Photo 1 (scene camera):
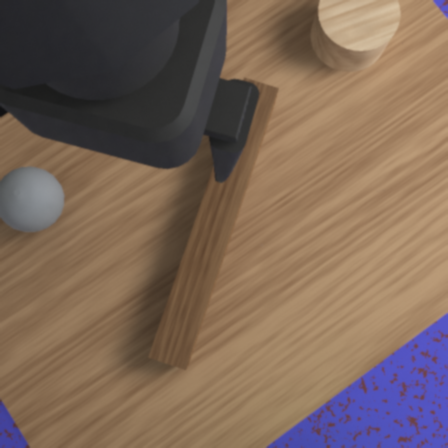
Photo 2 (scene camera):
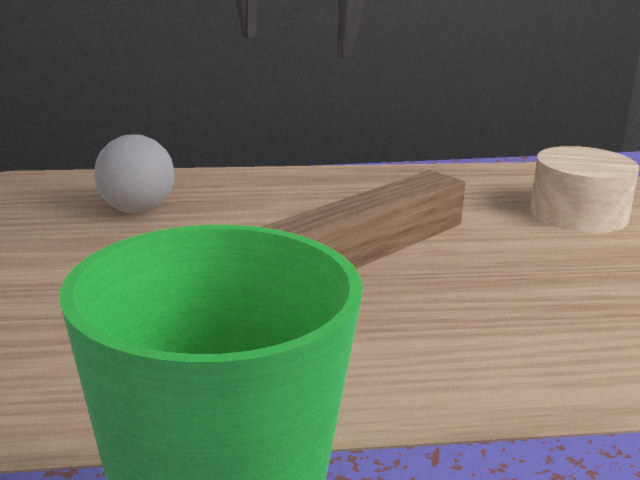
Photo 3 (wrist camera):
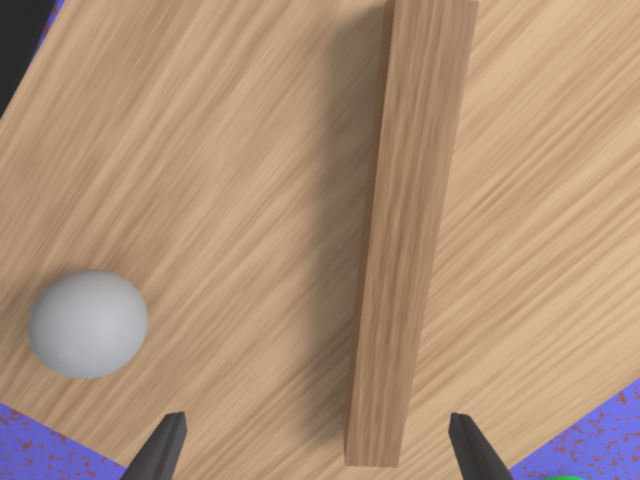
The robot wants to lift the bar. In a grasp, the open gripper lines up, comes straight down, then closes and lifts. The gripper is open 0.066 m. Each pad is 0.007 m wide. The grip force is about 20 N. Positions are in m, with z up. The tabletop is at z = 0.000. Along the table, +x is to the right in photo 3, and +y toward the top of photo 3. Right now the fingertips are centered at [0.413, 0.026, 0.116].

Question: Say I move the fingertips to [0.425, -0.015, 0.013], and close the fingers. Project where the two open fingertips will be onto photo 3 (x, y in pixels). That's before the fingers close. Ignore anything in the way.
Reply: [276, 321] and [410, 321]

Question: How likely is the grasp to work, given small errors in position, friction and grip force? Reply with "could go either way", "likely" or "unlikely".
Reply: could go either way
